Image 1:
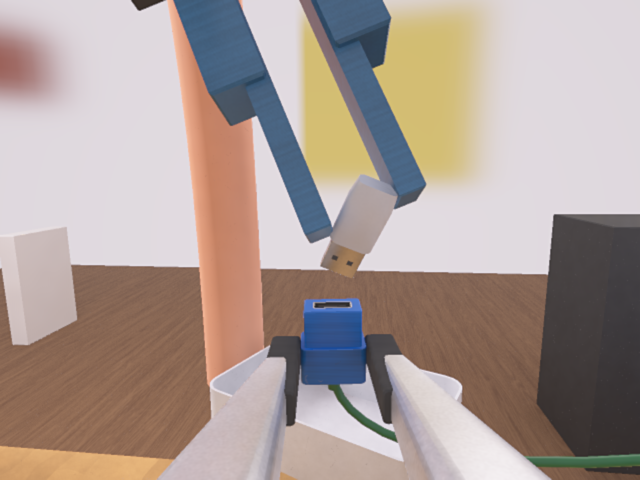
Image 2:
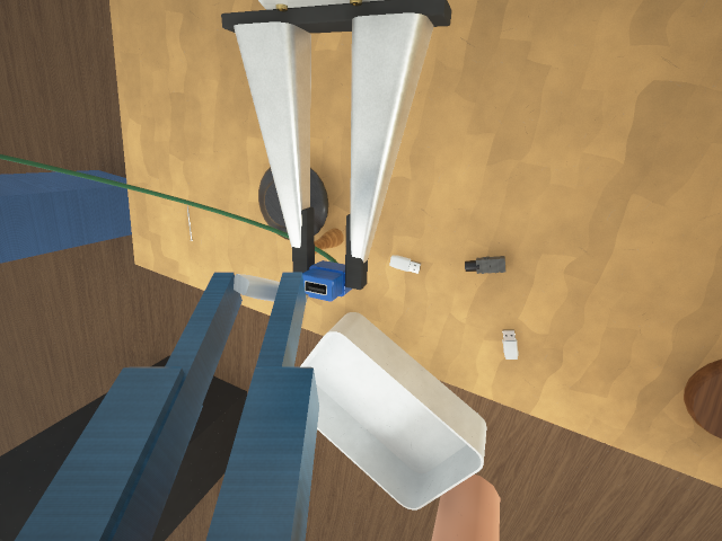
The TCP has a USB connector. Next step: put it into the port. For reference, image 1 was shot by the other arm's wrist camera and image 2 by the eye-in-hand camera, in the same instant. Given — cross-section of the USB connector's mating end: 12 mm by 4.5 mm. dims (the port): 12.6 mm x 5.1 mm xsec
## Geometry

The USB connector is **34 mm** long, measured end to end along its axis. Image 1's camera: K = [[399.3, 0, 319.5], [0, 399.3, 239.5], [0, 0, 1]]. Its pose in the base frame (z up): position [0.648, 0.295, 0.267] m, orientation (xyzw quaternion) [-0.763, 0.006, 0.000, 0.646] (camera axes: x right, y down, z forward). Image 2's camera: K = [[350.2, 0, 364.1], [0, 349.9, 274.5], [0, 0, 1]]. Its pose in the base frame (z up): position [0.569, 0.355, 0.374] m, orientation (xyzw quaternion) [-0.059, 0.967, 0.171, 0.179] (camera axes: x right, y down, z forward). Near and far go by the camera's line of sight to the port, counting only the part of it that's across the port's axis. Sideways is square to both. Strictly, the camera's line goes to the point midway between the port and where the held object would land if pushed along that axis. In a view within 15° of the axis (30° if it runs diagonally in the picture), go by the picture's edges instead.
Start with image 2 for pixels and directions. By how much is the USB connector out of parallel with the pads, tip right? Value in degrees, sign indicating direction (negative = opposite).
37
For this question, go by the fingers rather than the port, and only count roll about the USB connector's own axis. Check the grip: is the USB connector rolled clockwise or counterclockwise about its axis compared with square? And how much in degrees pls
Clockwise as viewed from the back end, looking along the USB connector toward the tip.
Clockwise, 24°
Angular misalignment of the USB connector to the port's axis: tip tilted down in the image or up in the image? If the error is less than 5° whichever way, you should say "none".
Down
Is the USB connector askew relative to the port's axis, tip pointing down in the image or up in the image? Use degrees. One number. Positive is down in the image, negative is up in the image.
31
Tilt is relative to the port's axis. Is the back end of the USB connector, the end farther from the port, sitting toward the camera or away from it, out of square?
Away from it
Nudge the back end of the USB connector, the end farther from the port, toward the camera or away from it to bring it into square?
Toward the camera
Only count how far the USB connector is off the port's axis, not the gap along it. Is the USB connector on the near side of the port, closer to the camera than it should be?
No
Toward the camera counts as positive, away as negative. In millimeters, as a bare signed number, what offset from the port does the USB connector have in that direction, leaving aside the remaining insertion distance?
-1
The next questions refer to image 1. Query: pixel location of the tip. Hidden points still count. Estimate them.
(336, 269)
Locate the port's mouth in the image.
(332, 304)
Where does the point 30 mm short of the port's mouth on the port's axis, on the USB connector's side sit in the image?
(331, 220)
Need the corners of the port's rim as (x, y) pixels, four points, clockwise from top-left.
(314, 302), (349, 301), (350, 307), (314, 308)
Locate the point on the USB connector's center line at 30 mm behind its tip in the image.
(372, 197)
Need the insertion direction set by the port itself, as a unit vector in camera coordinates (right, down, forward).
[0.02, 0.98, 0.21]
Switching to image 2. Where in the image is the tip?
(300, 295)
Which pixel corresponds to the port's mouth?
(315, 288)
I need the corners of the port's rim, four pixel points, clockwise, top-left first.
(305, 281), (326, 285), (326, 294), (305, 290)
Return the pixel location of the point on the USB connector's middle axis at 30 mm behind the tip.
(248, 285)
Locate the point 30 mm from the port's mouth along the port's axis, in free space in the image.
(284, 307)
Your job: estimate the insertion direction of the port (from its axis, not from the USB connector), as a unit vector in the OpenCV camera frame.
[0.35, -0.26, 0.90]
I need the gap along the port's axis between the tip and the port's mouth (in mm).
13 mm
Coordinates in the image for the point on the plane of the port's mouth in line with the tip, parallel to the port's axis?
(312, 287)
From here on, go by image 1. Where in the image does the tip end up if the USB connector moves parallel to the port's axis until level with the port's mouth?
(336, 304)
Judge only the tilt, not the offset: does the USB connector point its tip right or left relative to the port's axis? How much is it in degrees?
Left, 22°
